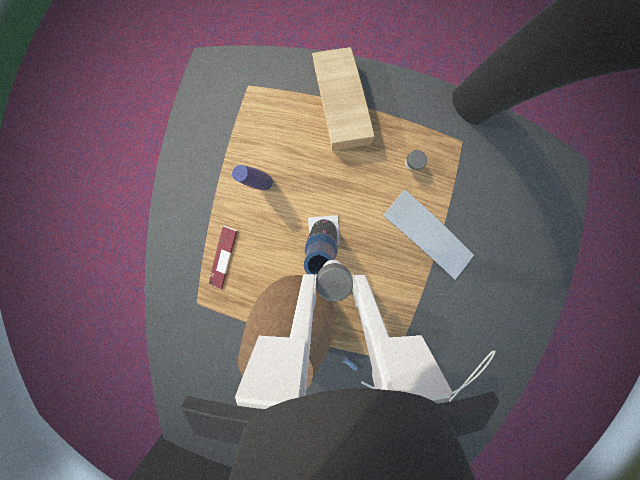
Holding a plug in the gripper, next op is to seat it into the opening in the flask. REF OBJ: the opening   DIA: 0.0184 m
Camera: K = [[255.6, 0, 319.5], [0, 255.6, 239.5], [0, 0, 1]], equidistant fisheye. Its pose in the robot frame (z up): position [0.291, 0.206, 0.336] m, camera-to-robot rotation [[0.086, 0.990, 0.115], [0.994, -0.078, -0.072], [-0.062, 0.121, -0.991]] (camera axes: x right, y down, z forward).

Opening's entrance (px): (318, 265)
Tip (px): (333, 269)
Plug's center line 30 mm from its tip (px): (334, 284)
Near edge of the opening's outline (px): (319, 255)
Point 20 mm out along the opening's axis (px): (317, 274)
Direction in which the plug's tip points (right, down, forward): [0.02, -0.21, 0.98]
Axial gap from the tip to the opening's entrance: 11 mm
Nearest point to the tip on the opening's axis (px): (317, 270)
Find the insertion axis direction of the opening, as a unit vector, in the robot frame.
[-0.13, 0.00, -0.99]
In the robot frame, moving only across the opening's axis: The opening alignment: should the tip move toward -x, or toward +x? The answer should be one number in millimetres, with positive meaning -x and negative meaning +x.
0
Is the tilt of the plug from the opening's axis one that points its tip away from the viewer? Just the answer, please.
Yes
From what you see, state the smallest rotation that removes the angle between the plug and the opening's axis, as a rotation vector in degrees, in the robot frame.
[2, 2, 0]
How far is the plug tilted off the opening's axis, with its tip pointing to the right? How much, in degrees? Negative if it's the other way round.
-2
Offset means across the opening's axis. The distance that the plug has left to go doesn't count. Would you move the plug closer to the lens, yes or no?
No
